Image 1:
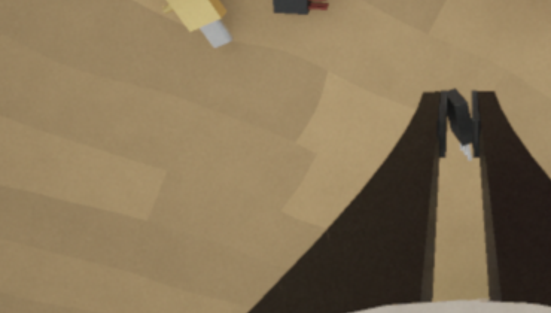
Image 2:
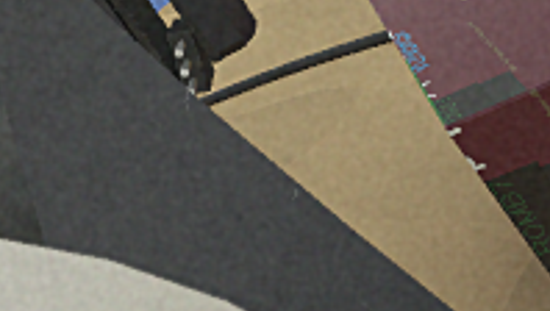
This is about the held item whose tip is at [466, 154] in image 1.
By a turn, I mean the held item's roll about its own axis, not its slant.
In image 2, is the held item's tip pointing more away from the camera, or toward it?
Toward
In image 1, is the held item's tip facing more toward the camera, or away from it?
Away
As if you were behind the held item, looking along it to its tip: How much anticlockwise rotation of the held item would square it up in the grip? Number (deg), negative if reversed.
-19.9
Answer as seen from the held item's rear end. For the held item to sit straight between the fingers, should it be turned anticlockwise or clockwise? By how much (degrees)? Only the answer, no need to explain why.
Clockwise, 19.9°
